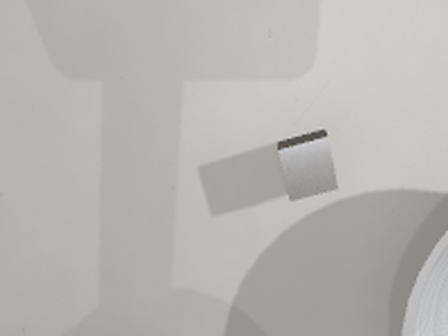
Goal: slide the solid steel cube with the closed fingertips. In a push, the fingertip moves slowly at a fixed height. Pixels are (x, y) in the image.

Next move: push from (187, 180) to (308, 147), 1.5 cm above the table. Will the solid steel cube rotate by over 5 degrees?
Yes.

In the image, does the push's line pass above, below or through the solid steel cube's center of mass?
Above it

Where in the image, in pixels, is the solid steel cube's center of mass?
(307, 165)

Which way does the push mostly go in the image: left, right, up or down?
right
